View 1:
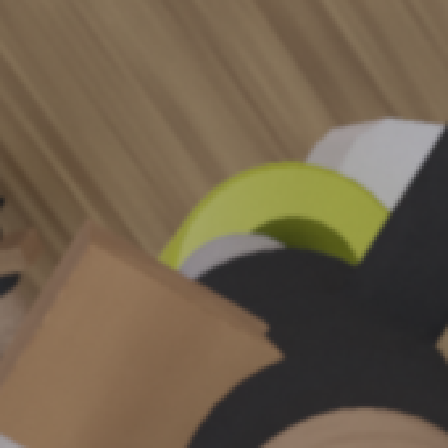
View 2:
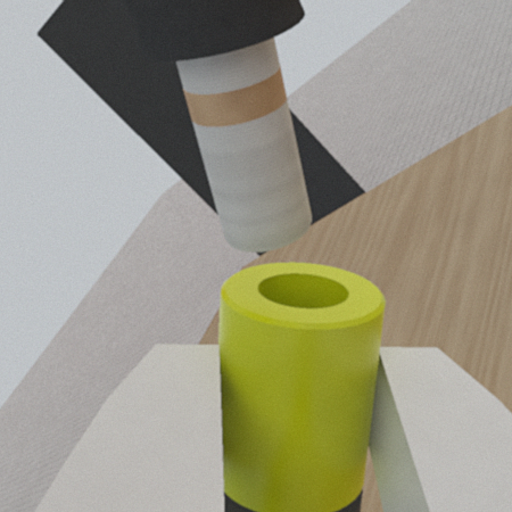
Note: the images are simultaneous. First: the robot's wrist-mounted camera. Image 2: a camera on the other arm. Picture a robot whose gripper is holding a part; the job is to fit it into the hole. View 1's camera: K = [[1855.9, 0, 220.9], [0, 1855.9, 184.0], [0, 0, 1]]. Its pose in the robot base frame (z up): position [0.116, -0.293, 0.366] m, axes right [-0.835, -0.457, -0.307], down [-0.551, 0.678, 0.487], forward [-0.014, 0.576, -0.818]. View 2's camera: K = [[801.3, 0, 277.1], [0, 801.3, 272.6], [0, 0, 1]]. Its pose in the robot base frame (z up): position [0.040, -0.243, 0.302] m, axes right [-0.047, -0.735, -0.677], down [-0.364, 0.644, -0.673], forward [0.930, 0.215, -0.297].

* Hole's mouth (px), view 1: (294, 286)
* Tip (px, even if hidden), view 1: (240, 302)
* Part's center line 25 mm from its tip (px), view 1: (302, 434)
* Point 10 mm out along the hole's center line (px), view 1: (323, 268)
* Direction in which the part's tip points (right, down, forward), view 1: [-0.10, -0.16, 0.98]
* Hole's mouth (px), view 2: (303, 290)
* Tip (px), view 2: (268, 230)
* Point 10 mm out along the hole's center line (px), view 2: (311, 183)
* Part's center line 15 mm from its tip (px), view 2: (230, 71)
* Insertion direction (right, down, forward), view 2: [-0.06, 0.93, 0.36]
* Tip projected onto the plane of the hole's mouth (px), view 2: (265, 278)
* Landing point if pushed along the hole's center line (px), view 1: (229, 310)
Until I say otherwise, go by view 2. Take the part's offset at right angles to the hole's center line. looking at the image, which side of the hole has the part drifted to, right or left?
left
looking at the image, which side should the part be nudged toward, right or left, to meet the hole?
right
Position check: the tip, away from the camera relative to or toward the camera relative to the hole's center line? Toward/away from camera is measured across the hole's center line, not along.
Away
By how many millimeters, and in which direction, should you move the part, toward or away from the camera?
2.2 mm toward the camera
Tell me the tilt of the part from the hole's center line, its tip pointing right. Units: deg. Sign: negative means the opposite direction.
+15
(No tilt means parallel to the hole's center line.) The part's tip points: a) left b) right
b
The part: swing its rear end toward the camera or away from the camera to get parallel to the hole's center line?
Away
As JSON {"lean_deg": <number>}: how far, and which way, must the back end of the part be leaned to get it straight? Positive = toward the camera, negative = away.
{"lean_deg": -11}
